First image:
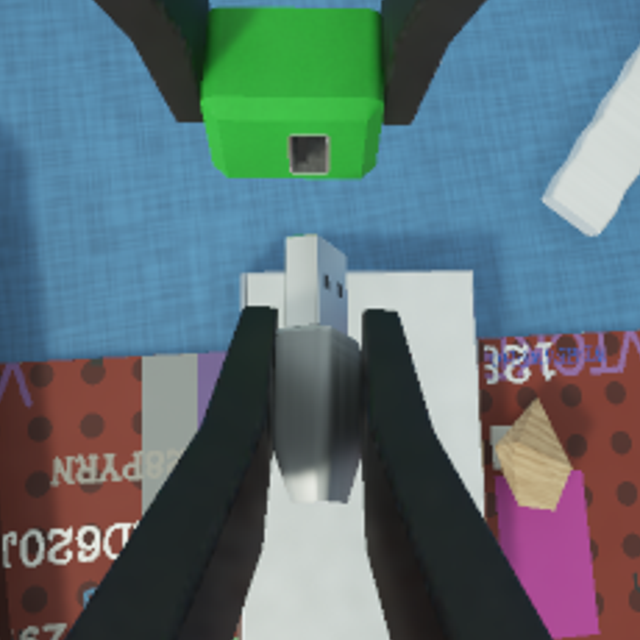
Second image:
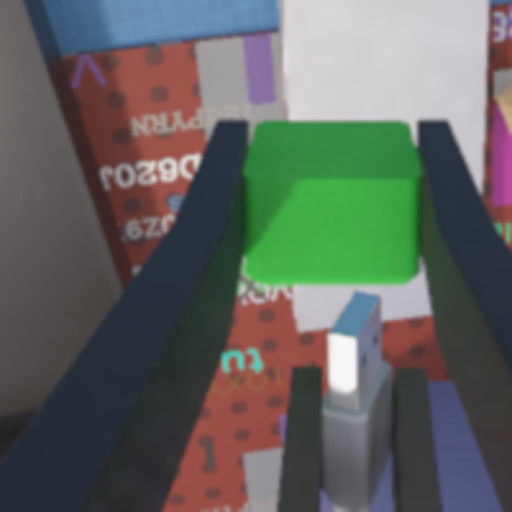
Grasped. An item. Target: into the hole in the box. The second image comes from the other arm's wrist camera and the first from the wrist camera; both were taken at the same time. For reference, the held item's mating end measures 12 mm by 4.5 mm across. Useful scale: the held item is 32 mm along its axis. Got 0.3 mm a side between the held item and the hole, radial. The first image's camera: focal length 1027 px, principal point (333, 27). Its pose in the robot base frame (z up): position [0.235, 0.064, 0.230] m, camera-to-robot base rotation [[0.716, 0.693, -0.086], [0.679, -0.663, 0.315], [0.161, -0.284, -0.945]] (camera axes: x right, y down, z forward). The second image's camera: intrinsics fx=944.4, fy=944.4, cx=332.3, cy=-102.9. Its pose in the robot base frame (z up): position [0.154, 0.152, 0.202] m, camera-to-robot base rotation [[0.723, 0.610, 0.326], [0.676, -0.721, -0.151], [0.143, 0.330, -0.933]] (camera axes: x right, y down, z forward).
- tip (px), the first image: (317, 245)
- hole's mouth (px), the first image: (309, 155)
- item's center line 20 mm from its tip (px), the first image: (318, 400)
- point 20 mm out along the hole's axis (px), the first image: (306, 297)
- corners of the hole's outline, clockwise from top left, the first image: (290, 135), (327, 136), (326, 172), (291, 172)
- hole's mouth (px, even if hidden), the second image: (347, 249)
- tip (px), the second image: (355, 312)
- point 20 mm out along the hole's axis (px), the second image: (347, 377)
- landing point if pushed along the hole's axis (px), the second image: (355, 238)
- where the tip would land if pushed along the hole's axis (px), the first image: (317, 165)

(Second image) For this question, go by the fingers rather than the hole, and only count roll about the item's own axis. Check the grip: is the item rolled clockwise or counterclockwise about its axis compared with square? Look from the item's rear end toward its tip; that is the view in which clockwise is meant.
counterclockwise

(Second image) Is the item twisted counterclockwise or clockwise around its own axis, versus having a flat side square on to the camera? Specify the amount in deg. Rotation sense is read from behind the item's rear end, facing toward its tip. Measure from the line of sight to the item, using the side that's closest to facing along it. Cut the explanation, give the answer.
counterclockwise, 20 degrees

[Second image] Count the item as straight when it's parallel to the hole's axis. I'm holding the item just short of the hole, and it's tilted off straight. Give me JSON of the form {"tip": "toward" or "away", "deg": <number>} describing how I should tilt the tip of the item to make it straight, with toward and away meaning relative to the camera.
{"tip": "away", "deg": 4}

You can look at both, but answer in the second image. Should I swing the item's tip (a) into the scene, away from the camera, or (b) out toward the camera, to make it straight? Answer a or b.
a

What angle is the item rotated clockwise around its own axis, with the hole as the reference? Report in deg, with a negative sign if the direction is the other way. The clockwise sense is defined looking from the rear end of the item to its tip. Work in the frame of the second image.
-21

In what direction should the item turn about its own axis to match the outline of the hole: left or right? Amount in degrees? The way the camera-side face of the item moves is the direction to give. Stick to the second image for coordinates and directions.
right, 21 degrees

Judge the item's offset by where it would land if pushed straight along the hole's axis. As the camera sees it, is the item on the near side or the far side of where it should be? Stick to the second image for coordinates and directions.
the far side
